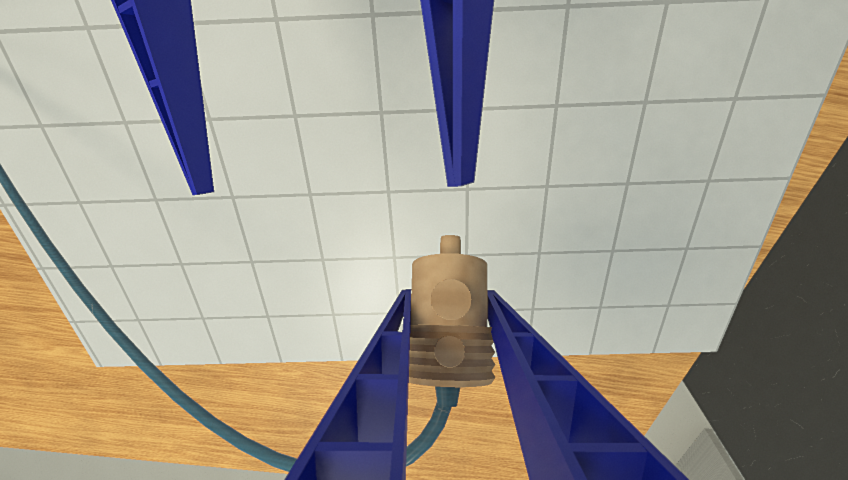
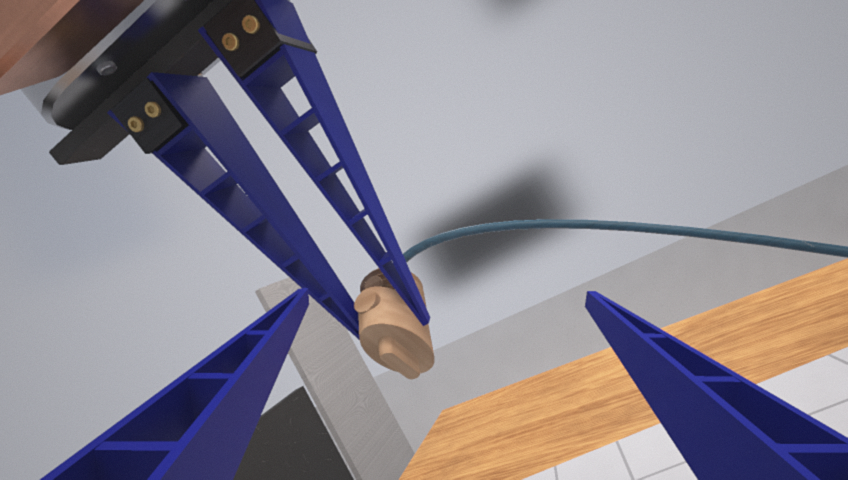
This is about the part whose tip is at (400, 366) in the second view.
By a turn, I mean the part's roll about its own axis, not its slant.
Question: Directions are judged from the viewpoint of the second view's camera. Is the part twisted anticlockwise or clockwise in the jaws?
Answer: clockwise
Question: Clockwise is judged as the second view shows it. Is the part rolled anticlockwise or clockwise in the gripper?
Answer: clockwise
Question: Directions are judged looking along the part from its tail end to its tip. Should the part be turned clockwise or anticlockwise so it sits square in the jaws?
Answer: clockwise
